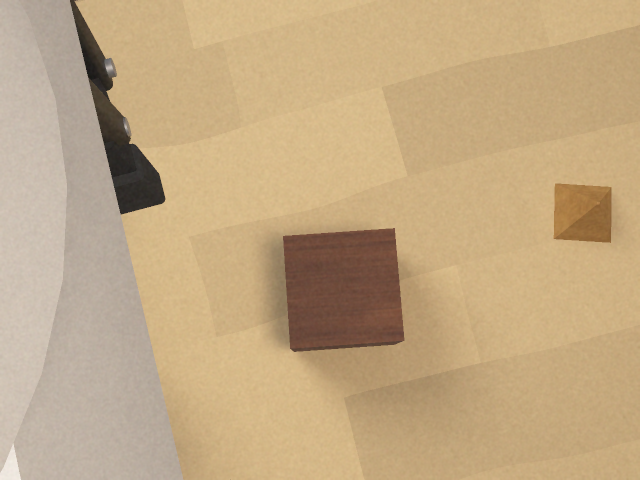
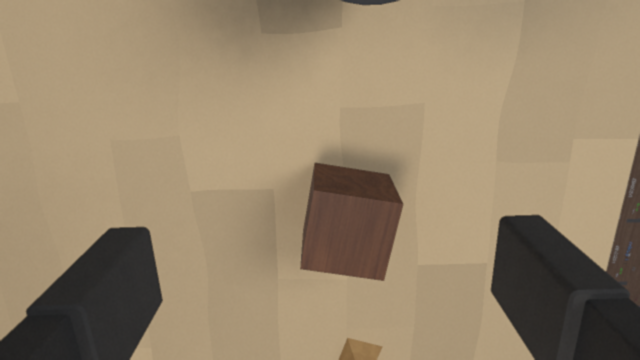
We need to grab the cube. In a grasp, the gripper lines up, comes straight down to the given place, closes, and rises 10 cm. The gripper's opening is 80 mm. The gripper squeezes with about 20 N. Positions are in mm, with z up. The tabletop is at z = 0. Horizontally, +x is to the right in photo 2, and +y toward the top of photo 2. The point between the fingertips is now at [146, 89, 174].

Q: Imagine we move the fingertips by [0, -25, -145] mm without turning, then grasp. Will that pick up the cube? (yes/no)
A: no
